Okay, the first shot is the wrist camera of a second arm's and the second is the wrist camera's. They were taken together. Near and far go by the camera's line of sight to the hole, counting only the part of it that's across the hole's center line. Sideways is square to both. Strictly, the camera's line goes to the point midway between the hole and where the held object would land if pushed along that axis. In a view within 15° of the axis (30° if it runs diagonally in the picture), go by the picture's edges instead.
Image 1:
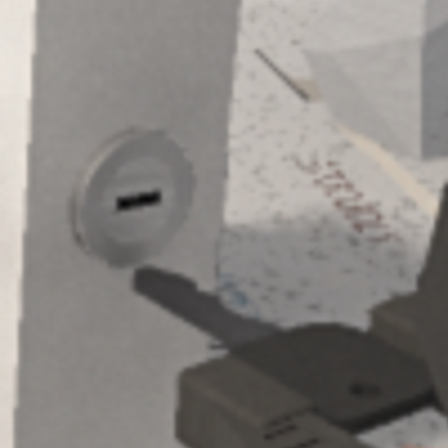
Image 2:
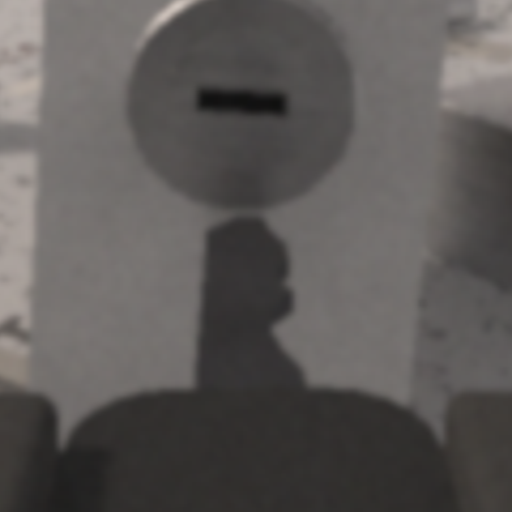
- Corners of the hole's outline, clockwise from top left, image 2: (196, 86), (289, 93), (287, 117), (195, 110)
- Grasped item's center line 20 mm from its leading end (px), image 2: (250, 334)
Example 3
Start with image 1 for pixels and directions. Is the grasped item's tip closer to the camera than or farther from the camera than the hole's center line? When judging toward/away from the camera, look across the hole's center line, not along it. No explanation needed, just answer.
Farther
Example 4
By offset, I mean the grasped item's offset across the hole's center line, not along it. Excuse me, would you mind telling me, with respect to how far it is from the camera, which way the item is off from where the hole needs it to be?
Too far from the camera
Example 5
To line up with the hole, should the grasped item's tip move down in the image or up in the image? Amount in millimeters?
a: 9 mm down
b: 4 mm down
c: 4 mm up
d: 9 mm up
d
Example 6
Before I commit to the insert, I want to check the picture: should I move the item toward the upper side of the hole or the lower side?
Move it toward the upper side in the picture.
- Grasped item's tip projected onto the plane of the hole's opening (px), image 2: (249, 224)
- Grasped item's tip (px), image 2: (249, 225)
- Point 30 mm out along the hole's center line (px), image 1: (269, 268)
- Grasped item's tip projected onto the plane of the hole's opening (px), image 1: (141, 271)
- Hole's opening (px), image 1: (138, 200)
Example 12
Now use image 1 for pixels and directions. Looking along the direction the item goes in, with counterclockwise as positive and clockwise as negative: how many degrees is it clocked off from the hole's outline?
5°
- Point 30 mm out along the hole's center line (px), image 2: (240, 243)
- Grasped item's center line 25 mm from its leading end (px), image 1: (247, 332)
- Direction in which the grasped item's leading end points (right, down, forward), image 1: [-0.49, -0.32, 0.81]
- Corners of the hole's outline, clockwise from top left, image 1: (116, 197), (161, 189), (160, 203), (115, 212)
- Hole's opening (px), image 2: (242, 101)
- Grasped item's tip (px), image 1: (141, 271)
